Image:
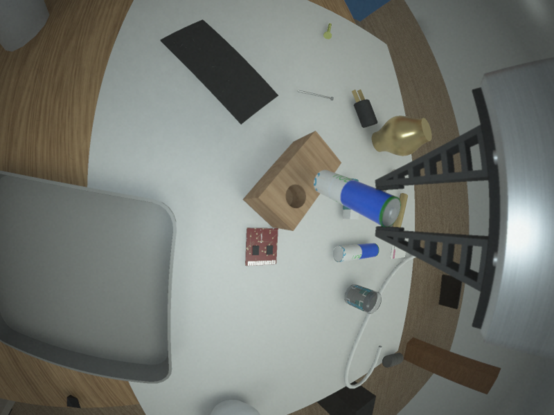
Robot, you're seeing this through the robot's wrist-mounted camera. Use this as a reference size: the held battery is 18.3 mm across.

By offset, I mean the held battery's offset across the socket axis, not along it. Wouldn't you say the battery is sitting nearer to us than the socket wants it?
No
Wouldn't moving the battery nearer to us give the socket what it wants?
Yes
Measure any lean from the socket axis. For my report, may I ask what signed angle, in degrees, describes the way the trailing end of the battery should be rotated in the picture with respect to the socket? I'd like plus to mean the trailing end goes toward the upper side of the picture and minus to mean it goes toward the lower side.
+20.3°
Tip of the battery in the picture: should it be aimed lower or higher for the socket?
lower
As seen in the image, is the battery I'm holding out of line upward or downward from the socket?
upward
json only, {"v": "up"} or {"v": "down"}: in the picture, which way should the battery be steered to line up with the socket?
{"v": "down"}
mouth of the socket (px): (296, 196)
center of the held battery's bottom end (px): (323, 181)
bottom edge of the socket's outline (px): (297, 208)
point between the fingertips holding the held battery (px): (378, 208)
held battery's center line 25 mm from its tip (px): (345, 191)
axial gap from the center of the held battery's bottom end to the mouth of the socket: 18 mm
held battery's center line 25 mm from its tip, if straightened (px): (346, 177)
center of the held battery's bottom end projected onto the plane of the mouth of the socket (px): (310, 183)
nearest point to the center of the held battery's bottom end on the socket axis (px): (308, 195)
